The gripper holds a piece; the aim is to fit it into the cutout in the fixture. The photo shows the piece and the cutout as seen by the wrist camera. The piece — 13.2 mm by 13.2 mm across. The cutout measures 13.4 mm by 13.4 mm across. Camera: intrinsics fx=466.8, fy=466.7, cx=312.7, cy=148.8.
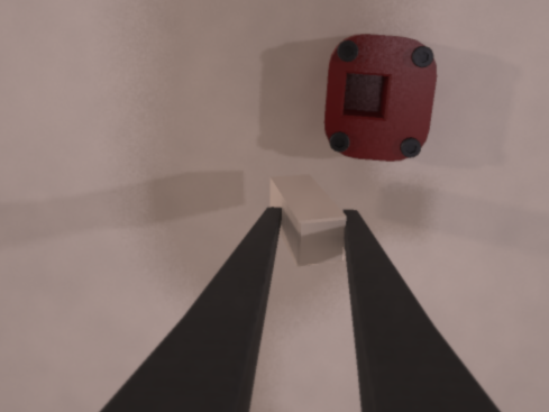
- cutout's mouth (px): [365, 96]
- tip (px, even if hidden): [289, 193]
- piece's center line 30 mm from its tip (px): [316, 233]
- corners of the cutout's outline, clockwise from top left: [346, 73], [389, 76], [384, 118], [342, 115]
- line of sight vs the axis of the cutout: 9°
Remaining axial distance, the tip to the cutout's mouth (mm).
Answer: Hard to tell from nearly end-on: probably 0 to 7 mm. A side view would settle it.
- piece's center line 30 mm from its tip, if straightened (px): [279, 232]
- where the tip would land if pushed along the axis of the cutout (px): [289, 191]
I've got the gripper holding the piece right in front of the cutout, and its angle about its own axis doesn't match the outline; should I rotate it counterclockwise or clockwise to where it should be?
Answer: Rotate it 2° clockwise.
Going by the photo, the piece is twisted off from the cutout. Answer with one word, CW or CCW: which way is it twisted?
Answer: CCW
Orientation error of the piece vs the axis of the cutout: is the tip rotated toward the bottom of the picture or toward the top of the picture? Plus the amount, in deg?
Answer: up, 2°
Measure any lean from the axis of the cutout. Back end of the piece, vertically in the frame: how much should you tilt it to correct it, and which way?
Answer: 2°, up
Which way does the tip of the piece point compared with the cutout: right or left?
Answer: Left
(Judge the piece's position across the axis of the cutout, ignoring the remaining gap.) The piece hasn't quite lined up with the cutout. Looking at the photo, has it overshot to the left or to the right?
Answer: It has overshot to the left.
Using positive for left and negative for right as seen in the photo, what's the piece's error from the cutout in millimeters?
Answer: +25 mm
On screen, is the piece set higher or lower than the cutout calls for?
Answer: lower
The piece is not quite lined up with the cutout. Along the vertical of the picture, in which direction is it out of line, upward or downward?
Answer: Downward
